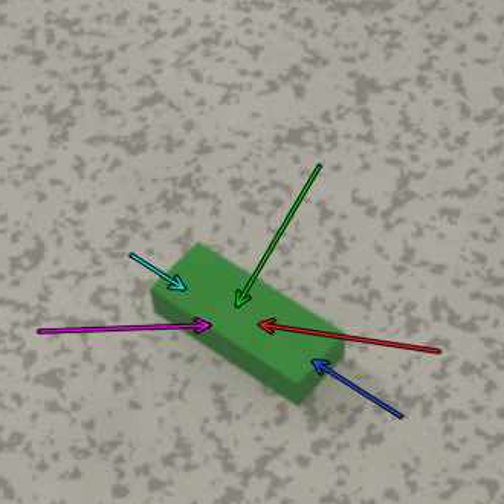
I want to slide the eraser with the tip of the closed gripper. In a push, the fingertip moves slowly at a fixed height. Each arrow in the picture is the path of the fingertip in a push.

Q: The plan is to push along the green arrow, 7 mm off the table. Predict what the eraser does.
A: It slides, and turns counterclockwise by about 20° (seen from above).
